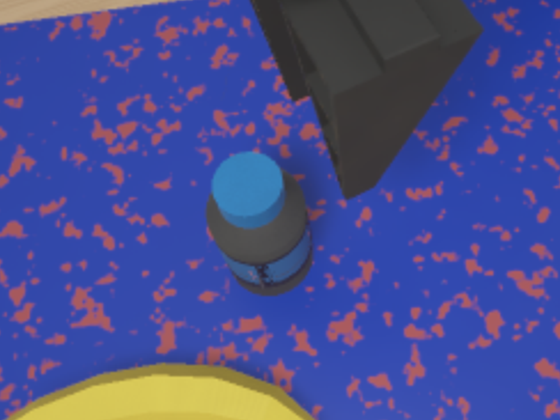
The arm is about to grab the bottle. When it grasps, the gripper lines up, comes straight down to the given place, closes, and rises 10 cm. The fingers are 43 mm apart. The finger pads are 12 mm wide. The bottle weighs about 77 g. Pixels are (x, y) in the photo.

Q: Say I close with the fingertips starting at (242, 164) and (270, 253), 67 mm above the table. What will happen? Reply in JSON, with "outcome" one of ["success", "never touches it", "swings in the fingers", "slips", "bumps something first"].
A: {"outcome": "success"}
